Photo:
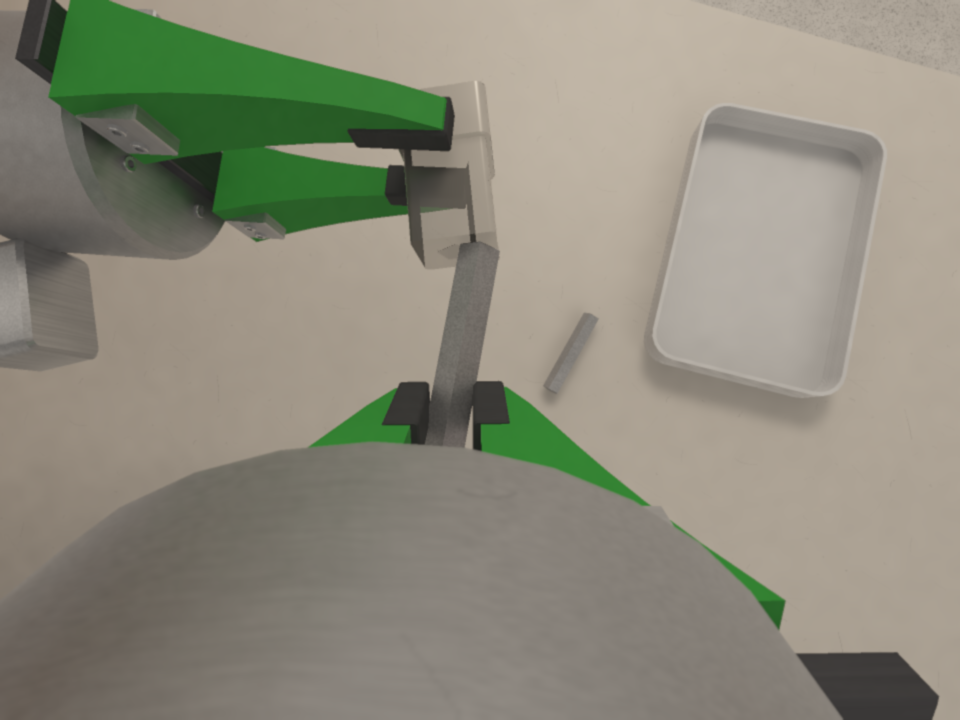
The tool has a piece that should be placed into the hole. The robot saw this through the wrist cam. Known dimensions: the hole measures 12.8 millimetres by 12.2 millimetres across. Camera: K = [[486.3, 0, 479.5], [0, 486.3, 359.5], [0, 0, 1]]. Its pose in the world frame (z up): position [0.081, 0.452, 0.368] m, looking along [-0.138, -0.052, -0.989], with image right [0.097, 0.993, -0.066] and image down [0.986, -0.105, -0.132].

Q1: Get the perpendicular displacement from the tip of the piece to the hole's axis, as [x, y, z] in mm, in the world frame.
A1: [0.0, -7.4, -5.0]
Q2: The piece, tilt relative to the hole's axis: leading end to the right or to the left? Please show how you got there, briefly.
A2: Leading end at [480, 248]
50 mm back along its center line: [450, 407]
If it were straight, that would be at [496, 409]
The difference has a component of 45.2 px to the left
At about 3.36 px/mm, that's 45.2 / 3.36 = 13.5 mm
Its back end leans asin(13.5 / 50) = 16° that way, so its leading end points to the right
Final answer: Right
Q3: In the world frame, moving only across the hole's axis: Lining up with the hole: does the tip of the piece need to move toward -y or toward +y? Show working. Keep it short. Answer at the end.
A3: Move to the right ≈ -7.1 mm, along [0.00, 1.00, -0.05]
Move further from the camera ≈ 5.4 mm, along [0.00, -0.05, -1.00]
y: -7.1 × 1.0 + 5.4 × -0.05 = -7.4 mm
Final answer: -y
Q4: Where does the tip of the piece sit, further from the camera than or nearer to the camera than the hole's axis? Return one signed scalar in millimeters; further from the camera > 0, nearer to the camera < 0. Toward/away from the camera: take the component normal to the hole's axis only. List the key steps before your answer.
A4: Leading end at [480, 248], hole at [458, 252]
Gap along the axis ≈ 1.6 mm
Pushed straight in, it lands at [479, 243]
Its miss has a component of 6.3 px nearer to the camera
Scale that way ≈ 1.17 px/mm
Offset = 6.3 / 1.17 = 5.4 mm
Final answer: -5.4
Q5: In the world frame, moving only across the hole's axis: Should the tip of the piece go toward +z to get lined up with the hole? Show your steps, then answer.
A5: Move to the right ≈ -7.1 mm, along [0.00, 1.00, -0.05]
Move further from the camera ≈ 5.4 mm, along [0.00, -0.05, -1.00]
z: -7.1 × -0.05 + 5.4 × -1.0 = -5.0 mm
Final answer: No
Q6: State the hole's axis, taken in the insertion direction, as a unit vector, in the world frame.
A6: [-1.00, 0.00, 0.00]
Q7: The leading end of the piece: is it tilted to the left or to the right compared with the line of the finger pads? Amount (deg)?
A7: Right, 11°
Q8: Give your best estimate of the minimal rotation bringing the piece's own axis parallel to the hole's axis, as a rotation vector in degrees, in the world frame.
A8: [0, 1, 16]
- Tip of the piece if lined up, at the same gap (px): [458, 257]
